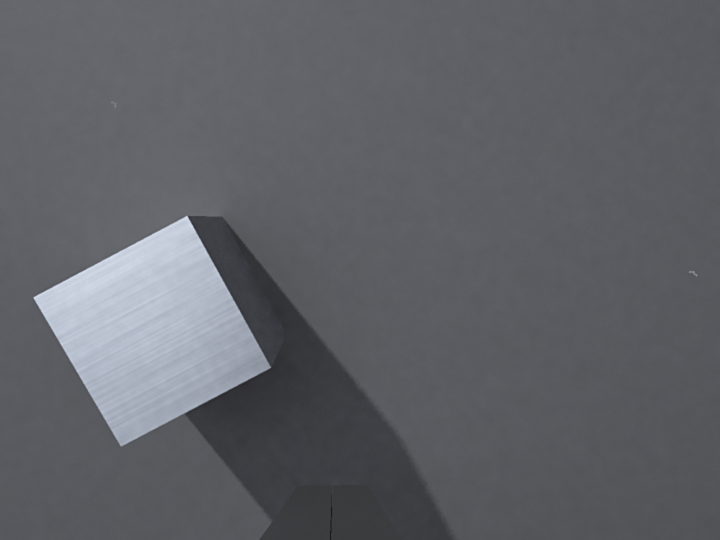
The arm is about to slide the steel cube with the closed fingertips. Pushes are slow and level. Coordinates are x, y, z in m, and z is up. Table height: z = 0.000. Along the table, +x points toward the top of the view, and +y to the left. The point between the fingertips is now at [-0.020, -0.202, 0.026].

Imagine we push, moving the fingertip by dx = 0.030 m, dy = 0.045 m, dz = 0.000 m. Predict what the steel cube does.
It slides, and turns clockwise by about 35° (seen from above).

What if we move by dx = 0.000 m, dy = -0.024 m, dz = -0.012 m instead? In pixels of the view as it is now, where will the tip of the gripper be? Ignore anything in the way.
[437, 467]

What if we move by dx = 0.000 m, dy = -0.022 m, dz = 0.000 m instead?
[435, 492]
